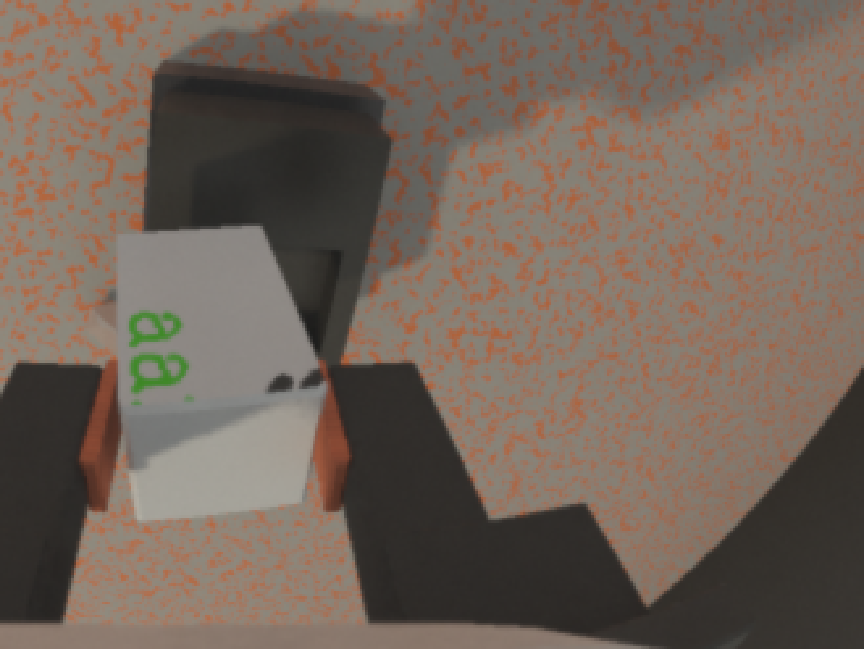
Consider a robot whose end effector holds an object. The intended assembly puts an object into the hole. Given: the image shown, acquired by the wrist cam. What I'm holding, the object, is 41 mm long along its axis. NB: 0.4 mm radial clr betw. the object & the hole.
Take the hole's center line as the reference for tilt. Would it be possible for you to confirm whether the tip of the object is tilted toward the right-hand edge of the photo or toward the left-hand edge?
It is tilted toward the left-hand edge.
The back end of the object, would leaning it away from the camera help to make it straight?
No
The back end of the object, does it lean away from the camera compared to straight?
Yes
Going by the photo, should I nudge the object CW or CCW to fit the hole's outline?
Nudge it 6° CW.
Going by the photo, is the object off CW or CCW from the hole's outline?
It's off 6° CCW.
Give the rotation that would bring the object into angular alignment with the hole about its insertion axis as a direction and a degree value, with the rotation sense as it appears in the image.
clockwise 6 deg
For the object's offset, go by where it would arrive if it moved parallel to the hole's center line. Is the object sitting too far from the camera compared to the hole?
No
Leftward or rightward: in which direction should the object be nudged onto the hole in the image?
Rightward
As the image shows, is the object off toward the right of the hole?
No
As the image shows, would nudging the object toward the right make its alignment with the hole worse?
No
